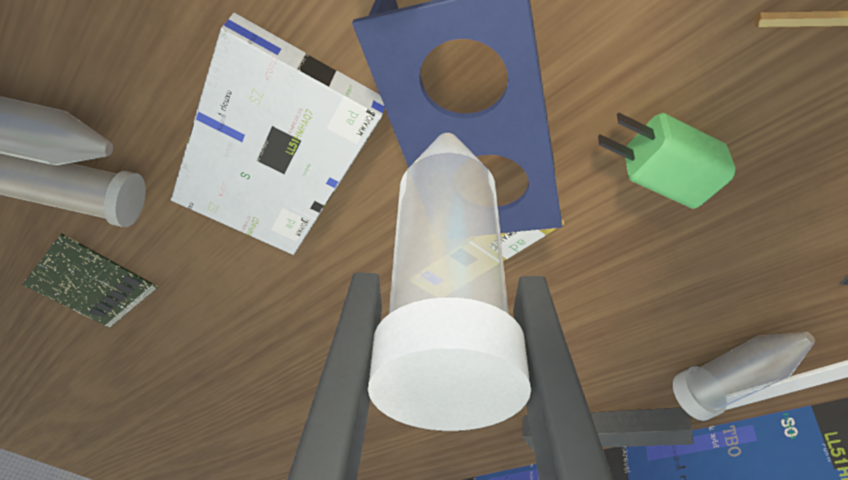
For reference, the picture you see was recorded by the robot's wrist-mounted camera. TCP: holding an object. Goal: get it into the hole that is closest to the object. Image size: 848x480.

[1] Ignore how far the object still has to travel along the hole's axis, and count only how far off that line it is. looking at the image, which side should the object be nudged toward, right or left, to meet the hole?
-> right
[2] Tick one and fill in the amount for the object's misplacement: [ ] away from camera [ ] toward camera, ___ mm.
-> Away from camera, 5 mm
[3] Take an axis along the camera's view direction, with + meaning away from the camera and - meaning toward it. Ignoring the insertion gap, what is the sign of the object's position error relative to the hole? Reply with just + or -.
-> +
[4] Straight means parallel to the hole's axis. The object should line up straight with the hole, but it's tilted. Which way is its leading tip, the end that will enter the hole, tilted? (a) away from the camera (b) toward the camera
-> a
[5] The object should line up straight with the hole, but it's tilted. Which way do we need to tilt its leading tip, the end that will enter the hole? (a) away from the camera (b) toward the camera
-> b
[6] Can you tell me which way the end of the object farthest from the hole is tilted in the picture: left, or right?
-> Right
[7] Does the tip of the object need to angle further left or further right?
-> Further right
